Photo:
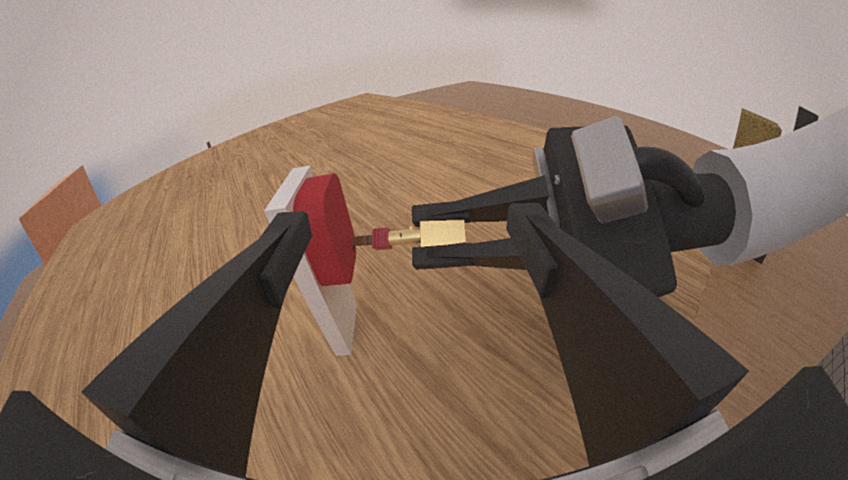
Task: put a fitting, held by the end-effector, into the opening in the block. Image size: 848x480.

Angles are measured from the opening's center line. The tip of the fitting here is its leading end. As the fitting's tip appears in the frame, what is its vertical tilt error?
Tip tilted up

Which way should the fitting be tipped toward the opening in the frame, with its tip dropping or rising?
dropping

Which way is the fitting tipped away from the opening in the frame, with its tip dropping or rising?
rising

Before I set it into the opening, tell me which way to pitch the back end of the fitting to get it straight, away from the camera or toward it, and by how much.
Away from the camera by 9°

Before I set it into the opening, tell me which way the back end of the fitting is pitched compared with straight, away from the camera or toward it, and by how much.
Toward the camera by 9°

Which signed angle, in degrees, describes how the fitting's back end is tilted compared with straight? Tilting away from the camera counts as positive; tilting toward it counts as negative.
-9°

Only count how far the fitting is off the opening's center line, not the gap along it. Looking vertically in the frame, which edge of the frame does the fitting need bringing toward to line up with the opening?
The bottom edge
